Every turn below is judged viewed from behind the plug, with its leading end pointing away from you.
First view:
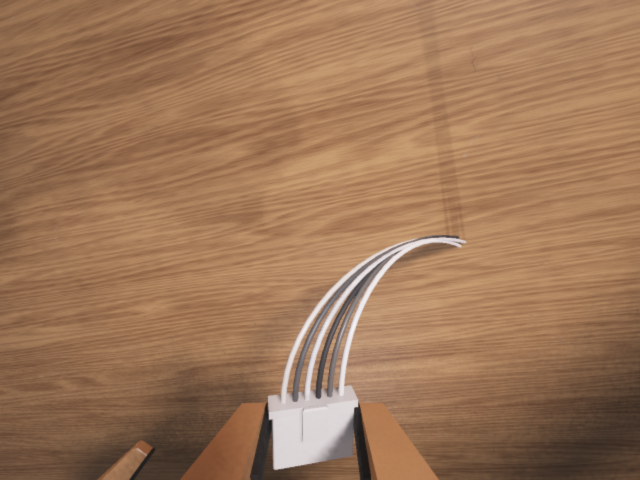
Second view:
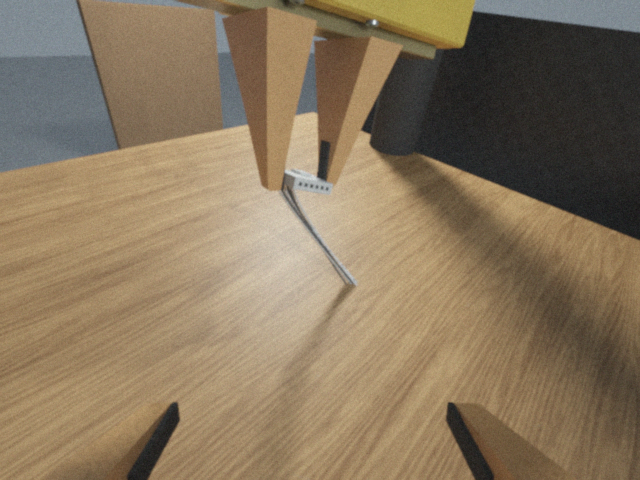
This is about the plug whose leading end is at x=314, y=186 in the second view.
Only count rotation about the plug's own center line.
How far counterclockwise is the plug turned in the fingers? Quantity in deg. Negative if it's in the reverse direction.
12
